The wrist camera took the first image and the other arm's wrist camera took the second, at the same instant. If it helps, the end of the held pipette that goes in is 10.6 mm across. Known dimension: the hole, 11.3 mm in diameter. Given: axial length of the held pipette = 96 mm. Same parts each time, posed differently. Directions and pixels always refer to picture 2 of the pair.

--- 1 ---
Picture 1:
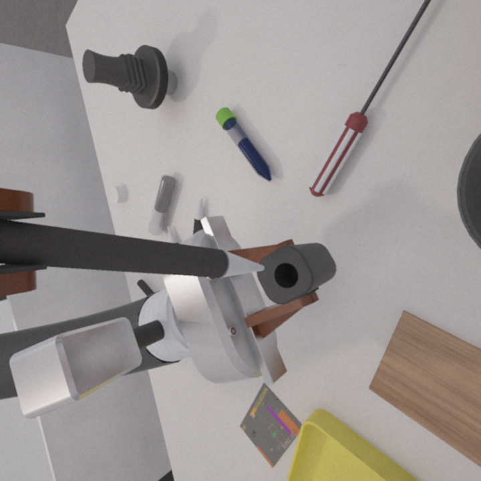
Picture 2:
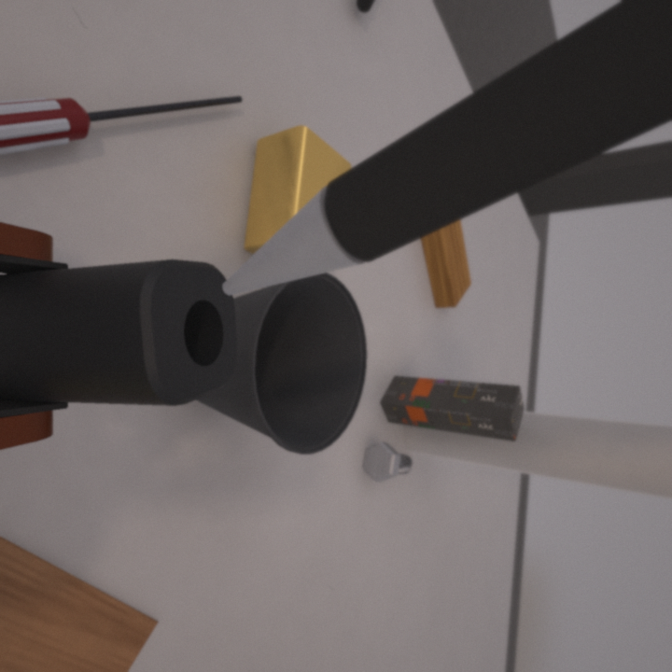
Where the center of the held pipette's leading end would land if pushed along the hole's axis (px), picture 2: (183, 291)

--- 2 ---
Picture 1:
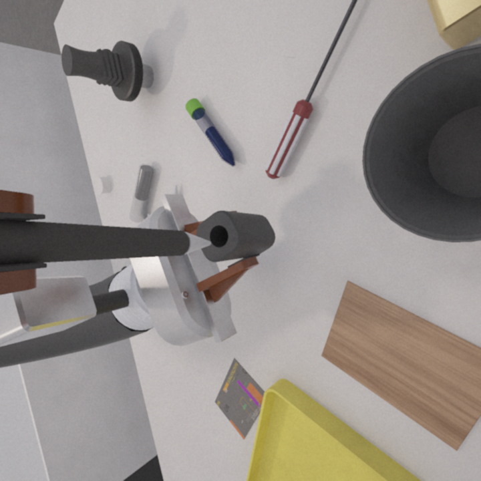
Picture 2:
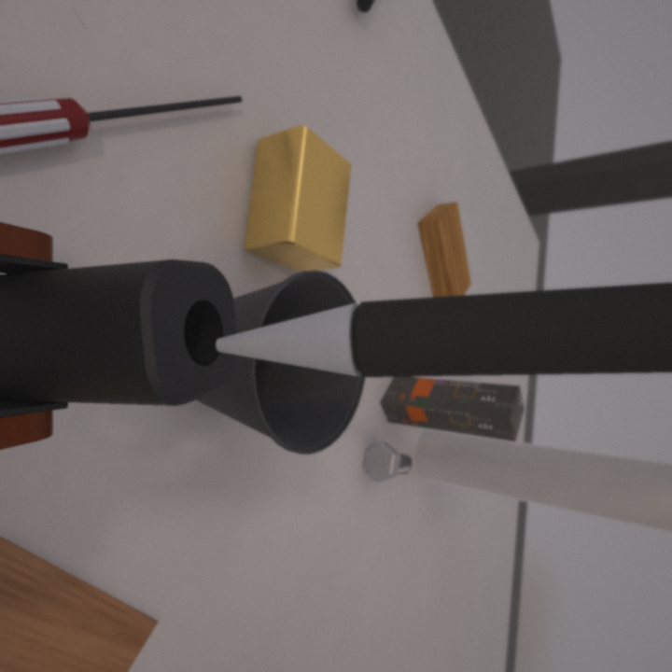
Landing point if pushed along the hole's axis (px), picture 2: (192, 345)

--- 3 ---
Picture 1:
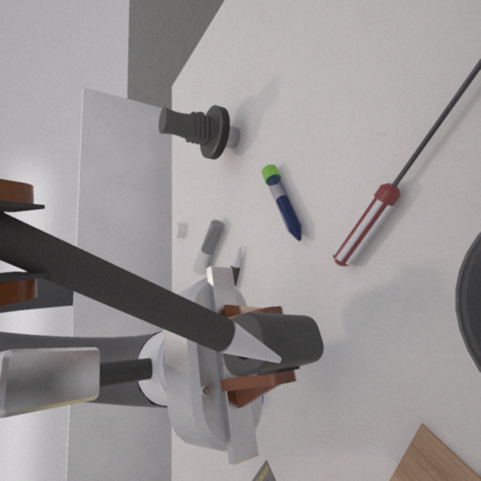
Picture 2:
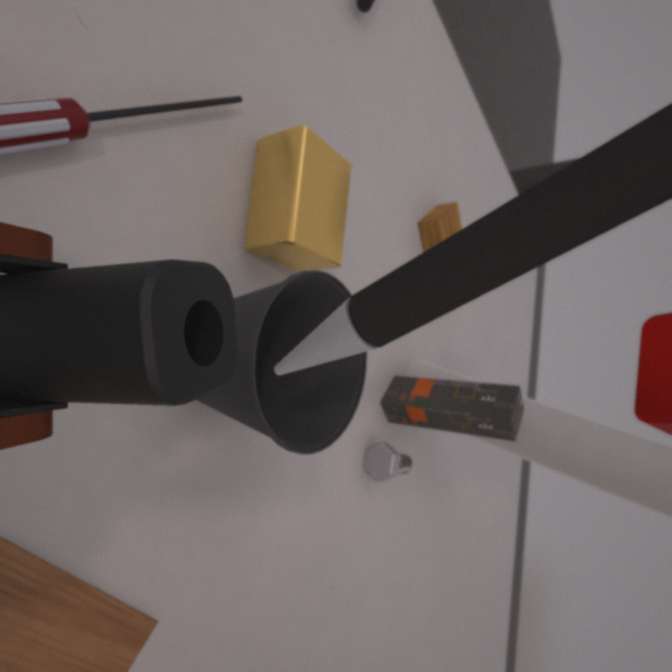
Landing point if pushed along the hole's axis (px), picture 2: (259, 370)

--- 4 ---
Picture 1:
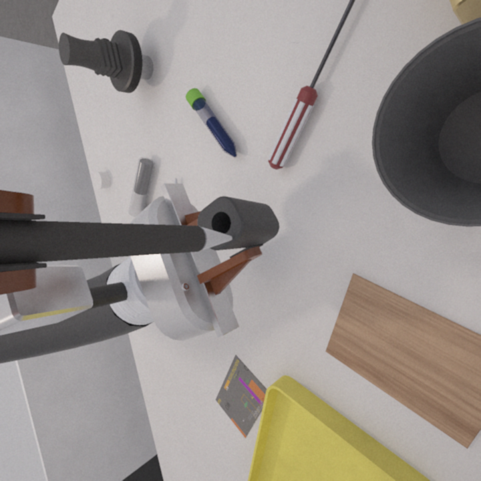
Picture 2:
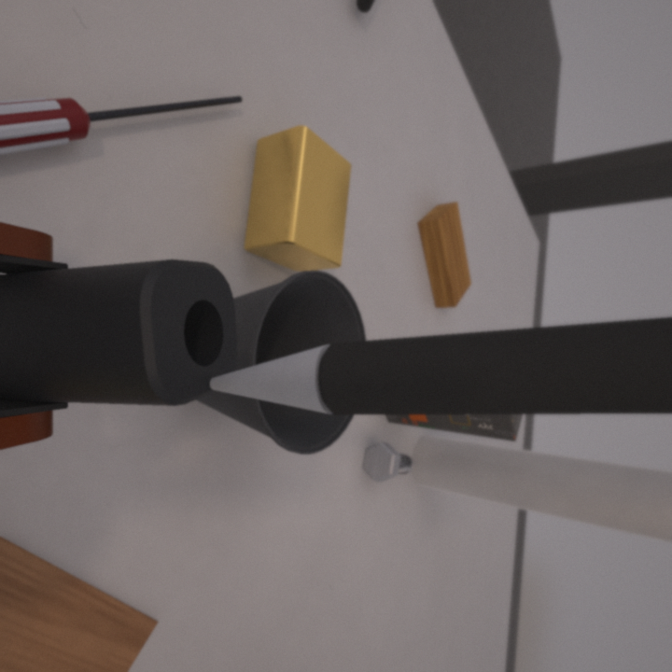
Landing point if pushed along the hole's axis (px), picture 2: (212, 383)
